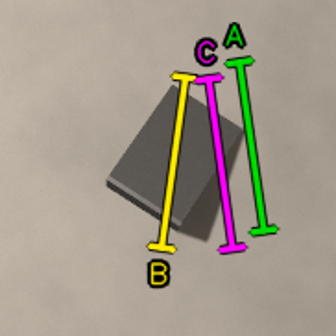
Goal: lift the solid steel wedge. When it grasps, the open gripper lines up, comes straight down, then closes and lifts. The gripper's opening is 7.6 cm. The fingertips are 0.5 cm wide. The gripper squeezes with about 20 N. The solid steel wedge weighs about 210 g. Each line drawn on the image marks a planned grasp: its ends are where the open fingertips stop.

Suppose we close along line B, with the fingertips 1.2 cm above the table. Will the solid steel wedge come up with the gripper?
No
